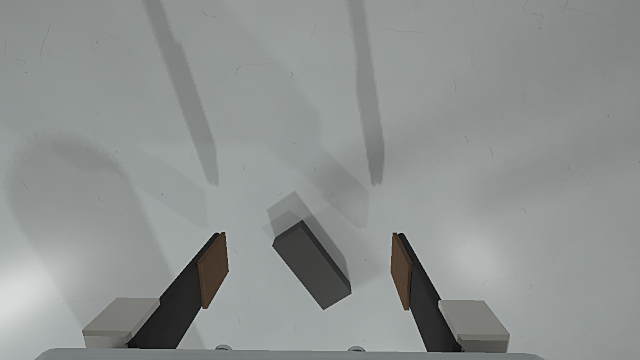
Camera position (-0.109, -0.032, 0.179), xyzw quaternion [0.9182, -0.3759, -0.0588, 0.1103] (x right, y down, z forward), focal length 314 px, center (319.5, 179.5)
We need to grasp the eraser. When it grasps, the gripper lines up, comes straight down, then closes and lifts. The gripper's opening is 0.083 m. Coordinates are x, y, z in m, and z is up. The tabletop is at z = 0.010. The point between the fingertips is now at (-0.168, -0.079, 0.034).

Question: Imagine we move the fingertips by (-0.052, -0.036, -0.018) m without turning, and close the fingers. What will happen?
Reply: The fingers miss it, and close on air.
